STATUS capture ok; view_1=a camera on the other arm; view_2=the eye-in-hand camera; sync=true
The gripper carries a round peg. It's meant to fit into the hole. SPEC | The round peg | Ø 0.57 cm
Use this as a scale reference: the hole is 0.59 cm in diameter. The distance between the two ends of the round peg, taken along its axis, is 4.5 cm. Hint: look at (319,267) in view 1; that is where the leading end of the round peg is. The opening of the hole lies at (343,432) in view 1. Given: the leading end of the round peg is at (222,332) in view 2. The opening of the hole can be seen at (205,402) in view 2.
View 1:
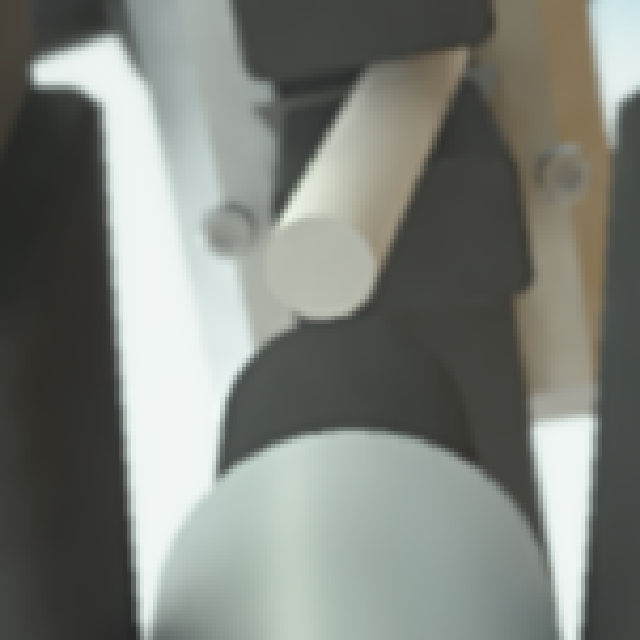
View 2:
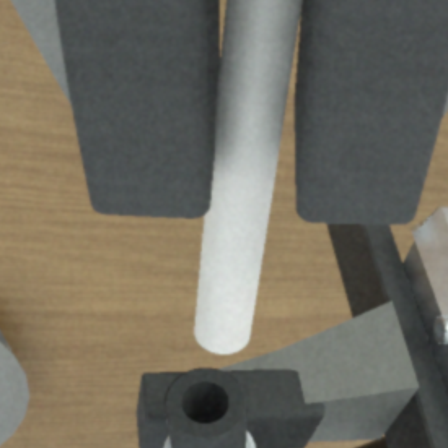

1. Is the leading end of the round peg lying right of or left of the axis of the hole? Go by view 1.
left
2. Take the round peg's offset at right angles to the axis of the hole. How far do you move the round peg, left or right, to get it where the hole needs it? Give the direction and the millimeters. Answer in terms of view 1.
1 mm right
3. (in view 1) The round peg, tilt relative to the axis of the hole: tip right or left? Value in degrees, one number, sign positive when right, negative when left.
-10
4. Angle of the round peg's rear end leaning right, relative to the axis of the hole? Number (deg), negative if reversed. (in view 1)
10
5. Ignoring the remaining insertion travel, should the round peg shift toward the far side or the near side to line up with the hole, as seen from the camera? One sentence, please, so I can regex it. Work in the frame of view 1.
It should shift toward the far side.
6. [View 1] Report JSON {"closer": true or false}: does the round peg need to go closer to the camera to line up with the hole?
{"closer": false}
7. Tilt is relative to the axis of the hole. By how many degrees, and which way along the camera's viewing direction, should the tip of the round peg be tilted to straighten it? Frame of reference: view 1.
6° toward the camera
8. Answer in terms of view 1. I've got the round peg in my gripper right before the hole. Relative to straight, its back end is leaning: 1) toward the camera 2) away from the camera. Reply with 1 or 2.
1
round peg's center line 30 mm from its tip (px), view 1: (401,99)
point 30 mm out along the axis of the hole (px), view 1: (335,254)
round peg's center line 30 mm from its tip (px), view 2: (253,81)
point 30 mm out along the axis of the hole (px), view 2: (195,266)
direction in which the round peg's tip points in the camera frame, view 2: [-0.12, 0.85, 0.51]
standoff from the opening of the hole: 19 mm
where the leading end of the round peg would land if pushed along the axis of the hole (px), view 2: (224,406)
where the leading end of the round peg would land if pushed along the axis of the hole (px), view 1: (321,382)
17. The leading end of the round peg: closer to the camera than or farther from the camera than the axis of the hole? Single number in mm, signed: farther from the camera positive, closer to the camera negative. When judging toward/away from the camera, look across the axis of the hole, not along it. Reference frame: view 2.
-1
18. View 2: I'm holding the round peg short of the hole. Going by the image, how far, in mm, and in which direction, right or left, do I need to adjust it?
2 mm, left
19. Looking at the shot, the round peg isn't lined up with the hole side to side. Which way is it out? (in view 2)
Right
